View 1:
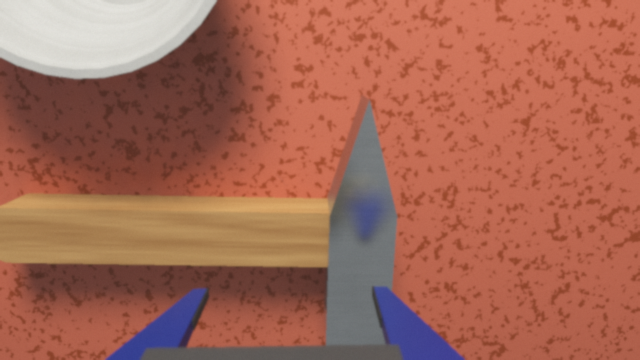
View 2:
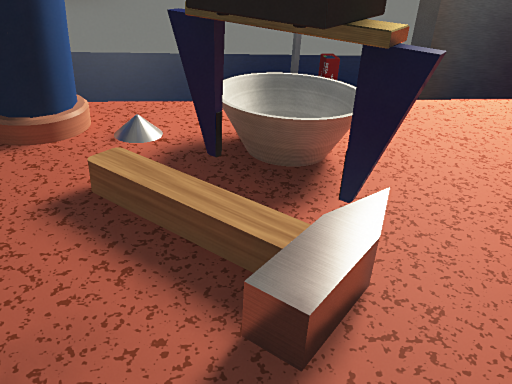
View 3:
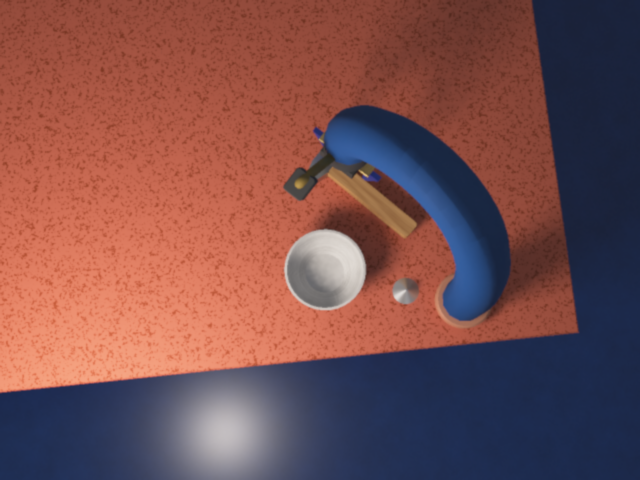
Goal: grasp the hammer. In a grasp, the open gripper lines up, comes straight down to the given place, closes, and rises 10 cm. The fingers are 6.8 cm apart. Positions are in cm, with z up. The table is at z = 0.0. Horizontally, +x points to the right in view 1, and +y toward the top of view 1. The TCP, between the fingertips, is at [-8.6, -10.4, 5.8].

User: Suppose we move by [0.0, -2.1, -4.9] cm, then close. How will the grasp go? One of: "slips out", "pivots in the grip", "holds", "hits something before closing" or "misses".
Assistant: hits something before closing

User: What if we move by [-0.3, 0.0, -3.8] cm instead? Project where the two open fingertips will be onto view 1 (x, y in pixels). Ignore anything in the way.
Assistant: [221, 253] and [356, 251]

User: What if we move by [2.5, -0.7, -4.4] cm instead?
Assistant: [278, 261] and [408, 259]

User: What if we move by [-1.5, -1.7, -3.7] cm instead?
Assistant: [197, 285] and [331, 283]

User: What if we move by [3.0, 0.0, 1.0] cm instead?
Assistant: [278, 304] and [449, 302]
